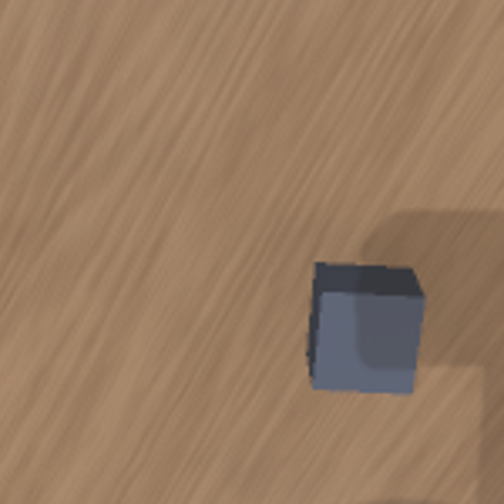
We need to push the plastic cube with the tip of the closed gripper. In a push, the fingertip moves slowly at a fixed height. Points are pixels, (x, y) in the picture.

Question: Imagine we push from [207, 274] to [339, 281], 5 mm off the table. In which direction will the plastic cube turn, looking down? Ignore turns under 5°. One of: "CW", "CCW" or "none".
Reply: CW
